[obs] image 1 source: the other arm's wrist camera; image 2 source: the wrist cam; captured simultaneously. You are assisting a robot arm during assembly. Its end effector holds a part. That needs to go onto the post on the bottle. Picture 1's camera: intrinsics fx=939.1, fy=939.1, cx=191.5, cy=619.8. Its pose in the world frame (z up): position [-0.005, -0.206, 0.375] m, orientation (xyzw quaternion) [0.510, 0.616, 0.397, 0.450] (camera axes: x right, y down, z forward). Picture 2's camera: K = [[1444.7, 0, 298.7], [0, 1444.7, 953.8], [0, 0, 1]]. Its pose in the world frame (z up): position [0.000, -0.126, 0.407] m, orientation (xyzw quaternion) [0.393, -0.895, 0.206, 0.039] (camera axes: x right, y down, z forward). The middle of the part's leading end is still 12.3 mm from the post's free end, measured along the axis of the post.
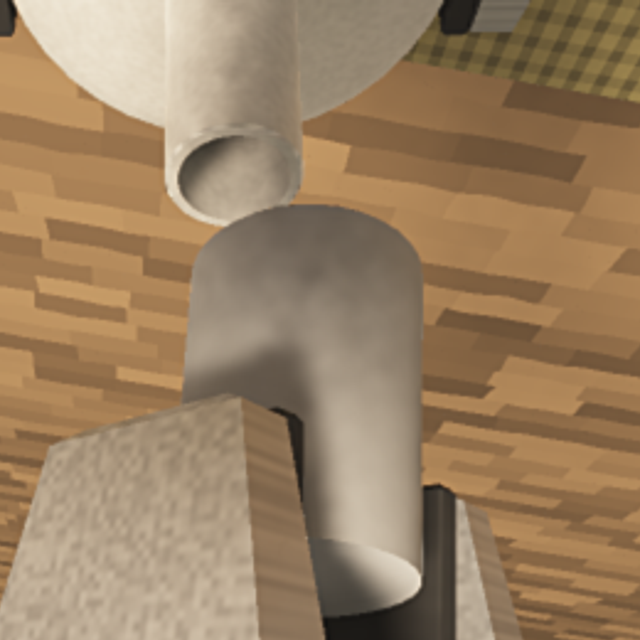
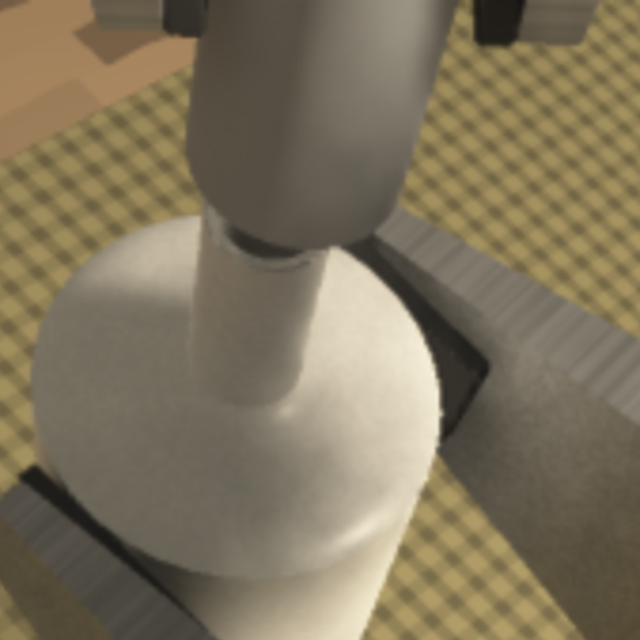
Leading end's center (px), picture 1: (305, 280)
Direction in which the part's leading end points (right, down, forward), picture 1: [0.07, -0.96, 0.27]
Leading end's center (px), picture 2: (294, 162)
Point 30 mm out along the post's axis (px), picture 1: (239, 547)
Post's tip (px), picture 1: (234, 180)
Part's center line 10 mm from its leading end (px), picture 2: (321, 34)
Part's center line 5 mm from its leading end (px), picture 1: (302, 345)
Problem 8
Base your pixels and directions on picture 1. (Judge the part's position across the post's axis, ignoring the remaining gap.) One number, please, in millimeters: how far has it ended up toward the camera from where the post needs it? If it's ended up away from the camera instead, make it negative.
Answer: +4.0 mm
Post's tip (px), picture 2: (269, 212)
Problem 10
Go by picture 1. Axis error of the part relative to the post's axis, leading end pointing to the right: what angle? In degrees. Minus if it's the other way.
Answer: 4
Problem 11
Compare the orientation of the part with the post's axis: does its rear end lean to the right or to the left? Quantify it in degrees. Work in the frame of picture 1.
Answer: 4° left
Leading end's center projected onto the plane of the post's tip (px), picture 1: (299, 134)
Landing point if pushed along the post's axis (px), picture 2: (272, 282)
